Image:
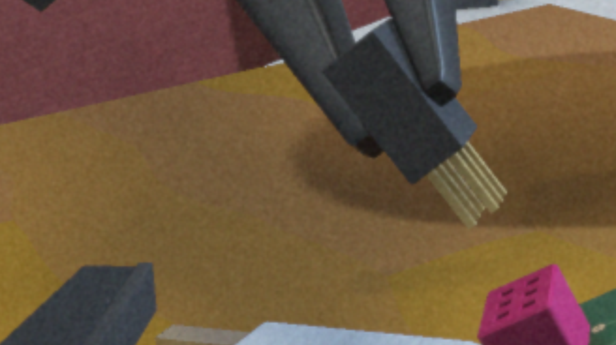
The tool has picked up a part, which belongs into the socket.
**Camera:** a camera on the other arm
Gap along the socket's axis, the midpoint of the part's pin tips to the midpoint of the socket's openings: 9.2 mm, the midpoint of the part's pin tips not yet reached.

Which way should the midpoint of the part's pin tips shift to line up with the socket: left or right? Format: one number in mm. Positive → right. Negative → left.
-2.0

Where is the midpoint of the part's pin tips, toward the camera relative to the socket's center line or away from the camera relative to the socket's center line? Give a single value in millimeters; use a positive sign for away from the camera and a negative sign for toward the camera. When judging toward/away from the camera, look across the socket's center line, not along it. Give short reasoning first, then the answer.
Tip at (488, 210), socket at (516, 297)
Gap along the axis ≈ 9.2 mm
Pushed straight in, it lands at (521, 272)
Its miss has a component of 19.4 px away from the camera
Scale that way ≈ 2.54 px/mm
Offset = 19.4 / 2.54 = 7.6 mm
Answer: 7.6

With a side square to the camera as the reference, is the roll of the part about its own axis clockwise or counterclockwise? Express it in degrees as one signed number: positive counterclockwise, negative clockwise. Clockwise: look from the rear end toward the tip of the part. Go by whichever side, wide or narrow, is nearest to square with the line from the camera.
-16

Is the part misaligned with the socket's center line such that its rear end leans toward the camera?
no

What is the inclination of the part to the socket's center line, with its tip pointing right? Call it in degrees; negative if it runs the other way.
9

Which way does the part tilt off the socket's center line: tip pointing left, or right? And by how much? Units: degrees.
right, 9 degrees

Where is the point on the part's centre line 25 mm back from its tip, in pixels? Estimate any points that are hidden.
(361, 47)

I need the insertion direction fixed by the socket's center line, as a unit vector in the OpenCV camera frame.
[0.45, 0.83, 0.34]

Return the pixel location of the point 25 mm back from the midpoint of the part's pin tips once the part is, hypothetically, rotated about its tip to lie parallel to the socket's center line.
(390, 30)
